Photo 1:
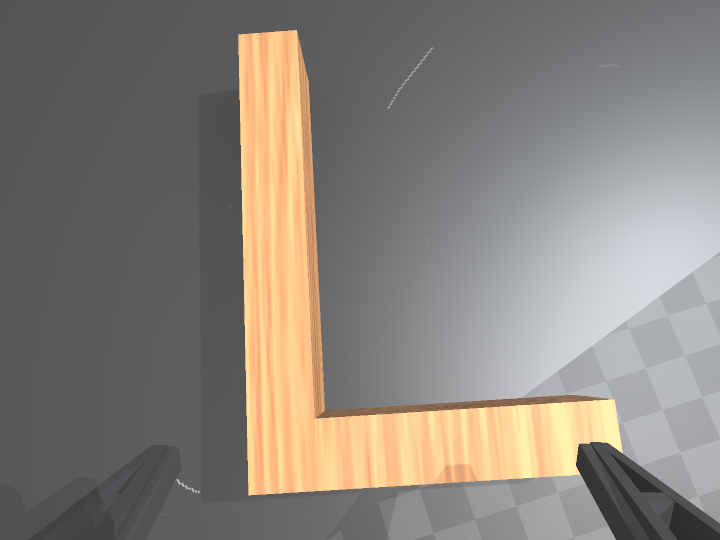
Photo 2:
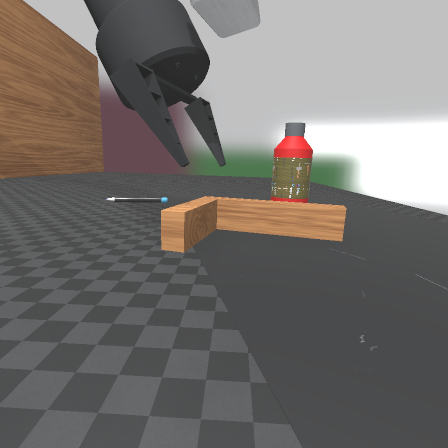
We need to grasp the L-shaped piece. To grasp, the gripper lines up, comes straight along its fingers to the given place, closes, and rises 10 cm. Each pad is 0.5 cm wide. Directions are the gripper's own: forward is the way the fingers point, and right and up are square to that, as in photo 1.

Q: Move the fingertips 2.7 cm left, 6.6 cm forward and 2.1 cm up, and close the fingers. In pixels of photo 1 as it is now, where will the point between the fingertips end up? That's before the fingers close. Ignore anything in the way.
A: [285, 254]

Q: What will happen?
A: It's held firmly, and lifts cleanly.
